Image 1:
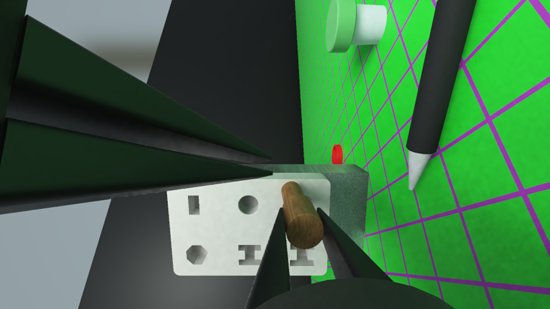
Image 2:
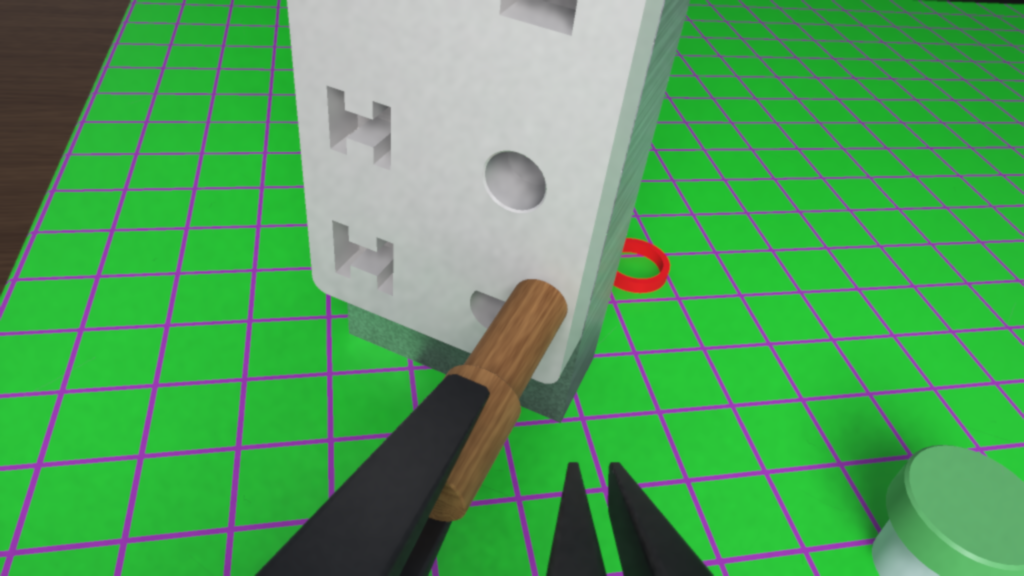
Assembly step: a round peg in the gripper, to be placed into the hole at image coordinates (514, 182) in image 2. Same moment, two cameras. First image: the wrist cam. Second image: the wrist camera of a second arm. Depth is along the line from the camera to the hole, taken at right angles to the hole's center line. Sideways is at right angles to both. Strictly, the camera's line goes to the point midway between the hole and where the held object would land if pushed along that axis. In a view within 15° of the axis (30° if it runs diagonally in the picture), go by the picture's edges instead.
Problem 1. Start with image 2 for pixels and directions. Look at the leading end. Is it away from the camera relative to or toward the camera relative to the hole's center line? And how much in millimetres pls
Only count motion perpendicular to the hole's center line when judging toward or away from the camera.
away, 29 mm
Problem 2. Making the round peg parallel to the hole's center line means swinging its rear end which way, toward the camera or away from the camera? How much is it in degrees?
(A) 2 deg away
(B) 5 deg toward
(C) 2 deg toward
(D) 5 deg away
C
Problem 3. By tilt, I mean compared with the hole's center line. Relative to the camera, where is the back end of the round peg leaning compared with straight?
Away from the camera
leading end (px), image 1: [291, 190]
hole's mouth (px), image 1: [248, 205]
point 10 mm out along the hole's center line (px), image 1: [247, 210]
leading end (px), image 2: [540, 302]
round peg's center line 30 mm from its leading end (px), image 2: [495, 374]
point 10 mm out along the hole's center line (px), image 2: [497, 202]
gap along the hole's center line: 1 mm
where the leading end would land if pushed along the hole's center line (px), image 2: [541, 300]
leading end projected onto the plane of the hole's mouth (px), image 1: [291, 190]
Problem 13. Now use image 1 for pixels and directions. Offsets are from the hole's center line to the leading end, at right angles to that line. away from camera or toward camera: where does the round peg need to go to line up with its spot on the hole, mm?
away from camera, 15 mm
